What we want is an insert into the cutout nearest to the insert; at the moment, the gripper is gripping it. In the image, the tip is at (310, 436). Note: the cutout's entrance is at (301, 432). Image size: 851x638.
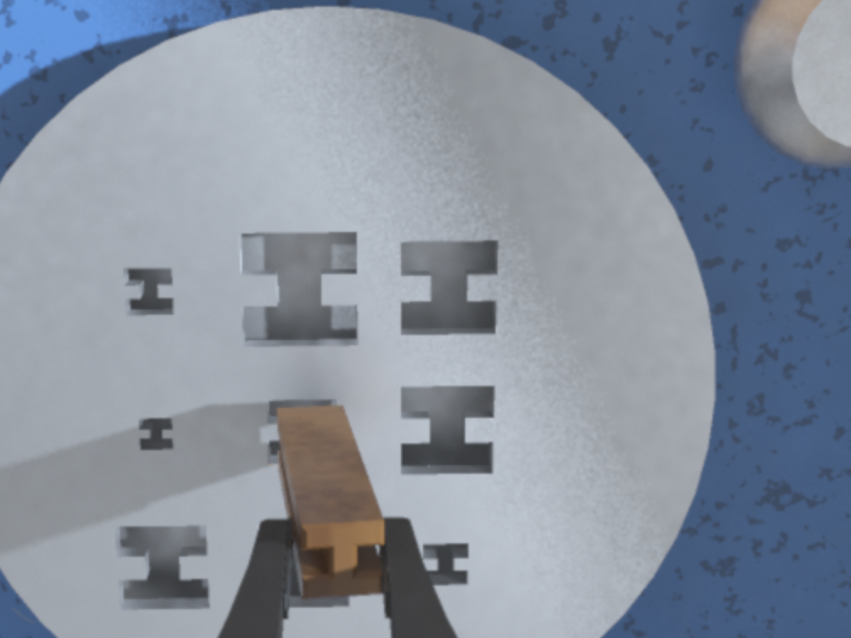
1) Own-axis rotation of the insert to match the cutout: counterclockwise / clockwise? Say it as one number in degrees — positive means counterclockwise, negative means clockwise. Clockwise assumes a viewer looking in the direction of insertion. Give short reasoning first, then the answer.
Across its tip, its midline runs from (281, 437) to (338, 434)
Matched to the cutout, that would run from (281, 437) to (338, 434)
So it's rolled about 0°
Final answer: 0
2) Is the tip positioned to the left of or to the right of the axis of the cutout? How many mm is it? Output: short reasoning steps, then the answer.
Tip at (310, 436), cutout at (301, 432)
Gap along the axis ≈ 10.9 mm
Pushed straight in, it lands at (310, 417)
Its miss has a component of 8.3 px right
Scale that way ≈ 4.9 px/mm
Offset = 8.3 / 4.9 = 1.7 mm
Final answer: Right, 1.7 mm
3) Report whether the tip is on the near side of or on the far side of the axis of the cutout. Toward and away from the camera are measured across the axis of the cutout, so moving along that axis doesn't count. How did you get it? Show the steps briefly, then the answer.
Tip at (310, 436), cutout at (301, 432)
Gap along the axis ≈ 10.9 mm
Pushed straight in, it lands at (310, 417)
Its miss has a component of 14.8 px to the near side
Scale that way ≈ 4.65 px/mm
Offset = 14.8 / 4.65 = 3.2 mm
Final answer: Near side
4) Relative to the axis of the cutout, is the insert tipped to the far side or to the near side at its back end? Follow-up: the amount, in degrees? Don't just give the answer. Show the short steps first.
If it were straight, the insert would be seen about 20° from end-on
It's seen about 23° from end-on
Its back end leans 23 - 20 = 3° to the far side, so its tip points to the near side
Final answer: Far side, 3 deg
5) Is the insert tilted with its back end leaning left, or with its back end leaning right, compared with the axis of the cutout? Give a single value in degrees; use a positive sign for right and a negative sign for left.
+7
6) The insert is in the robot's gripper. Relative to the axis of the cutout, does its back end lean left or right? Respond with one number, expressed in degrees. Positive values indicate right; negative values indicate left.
+7
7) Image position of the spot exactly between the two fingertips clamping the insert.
(335, 527)
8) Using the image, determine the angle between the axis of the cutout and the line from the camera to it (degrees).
19 deg
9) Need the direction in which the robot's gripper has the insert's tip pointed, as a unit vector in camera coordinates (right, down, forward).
[-0.12, -0.29, 0.95]
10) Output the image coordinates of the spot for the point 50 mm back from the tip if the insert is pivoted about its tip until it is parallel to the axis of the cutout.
(305, 545)
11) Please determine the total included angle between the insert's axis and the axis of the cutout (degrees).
7 deg
